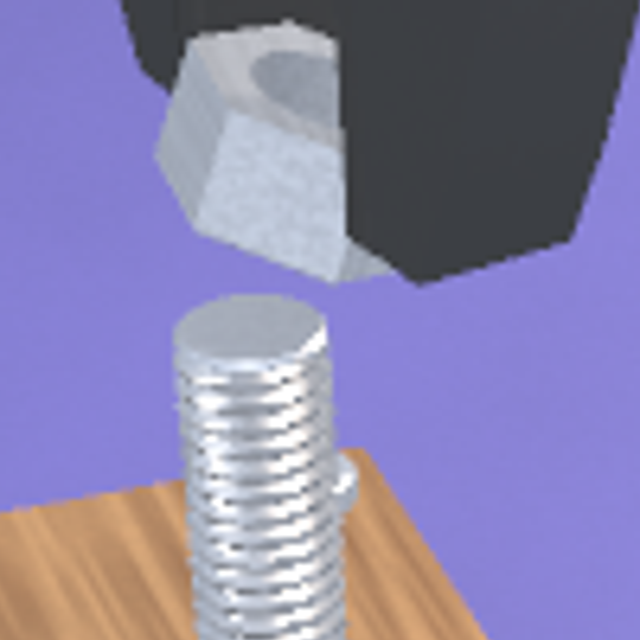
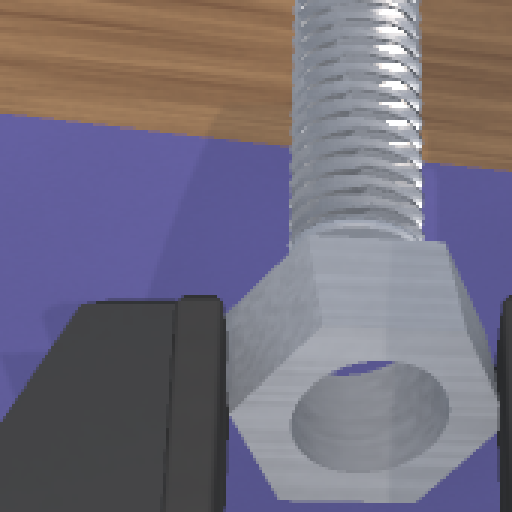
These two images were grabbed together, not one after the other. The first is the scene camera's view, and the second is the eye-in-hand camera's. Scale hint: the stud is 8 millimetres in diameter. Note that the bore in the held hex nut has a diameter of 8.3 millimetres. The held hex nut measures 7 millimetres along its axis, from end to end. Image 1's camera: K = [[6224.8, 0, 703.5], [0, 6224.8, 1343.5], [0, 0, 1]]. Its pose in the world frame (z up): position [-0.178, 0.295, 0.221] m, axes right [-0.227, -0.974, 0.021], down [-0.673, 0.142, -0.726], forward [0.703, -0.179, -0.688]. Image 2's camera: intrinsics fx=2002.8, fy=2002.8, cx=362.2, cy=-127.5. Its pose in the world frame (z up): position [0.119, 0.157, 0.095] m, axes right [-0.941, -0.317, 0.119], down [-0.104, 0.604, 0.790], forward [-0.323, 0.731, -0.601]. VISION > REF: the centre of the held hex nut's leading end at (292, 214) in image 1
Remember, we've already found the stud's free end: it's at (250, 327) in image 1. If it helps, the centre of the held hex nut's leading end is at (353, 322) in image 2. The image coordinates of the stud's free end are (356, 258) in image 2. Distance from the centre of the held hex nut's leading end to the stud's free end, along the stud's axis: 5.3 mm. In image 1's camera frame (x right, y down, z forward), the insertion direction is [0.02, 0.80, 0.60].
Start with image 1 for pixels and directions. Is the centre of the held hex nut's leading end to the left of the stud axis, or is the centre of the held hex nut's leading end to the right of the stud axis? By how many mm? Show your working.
Leading end at (292, 214), stud at (250, 327)
Gap along the axis ≈ 5.3 mm
Pushed straight on, it lands at (298, 311)
Its miss has a component of 49.0 px to the right
Scale that way ≈ 20.01 px/mm
Offset = 49.0 / 20.01 = 2.4 mm
So: Right, 2.4 mm
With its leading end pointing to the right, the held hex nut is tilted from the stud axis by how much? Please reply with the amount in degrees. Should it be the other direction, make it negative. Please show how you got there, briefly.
Leading end at (292, 214)
10 mm back along its center line: (349, 34)
If it were straight, that would be at (280, 28)
The difference has a component of 69.0 px to the right
At about 20.54 px/mm, that's 69.0 / 20.54 = 3.4 mm
Its tail end leans asin(3.4 / 10) = 20° that way, so its leading end points to the left
So: -20
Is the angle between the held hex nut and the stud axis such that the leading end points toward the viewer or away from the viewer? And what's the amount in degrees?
Toward, 1°
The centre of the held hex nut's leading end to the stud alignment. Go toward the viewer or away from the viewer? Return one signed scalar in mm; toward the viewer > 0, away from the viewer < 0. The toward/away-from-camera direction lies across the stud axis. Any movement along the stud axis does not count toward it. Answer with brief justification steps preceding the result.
Image 1: leading end at (292, 214), stud at (250, 327)
Image 2: leading end at (353, 322), stud at (356, 258)
Let g be the gap along the axis, d the offset away from image 1's camera, and s the offset to the right in image 1
s ≈ 2.4 mm
In image 1 it looks 5.4 mm out along the axis: 0.89 g + 0.46 d = 5.4
In image 2 it looks -0.2 mm across the axis (right is positive): -0.89 d + 0.45 s = -0.2
Solving: g = 5.3 mm, d = 1.4 mm
So: 1.4
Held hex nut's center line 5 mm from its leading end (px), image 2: (365, 391)
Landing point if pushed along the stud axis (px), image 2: (353, 234)
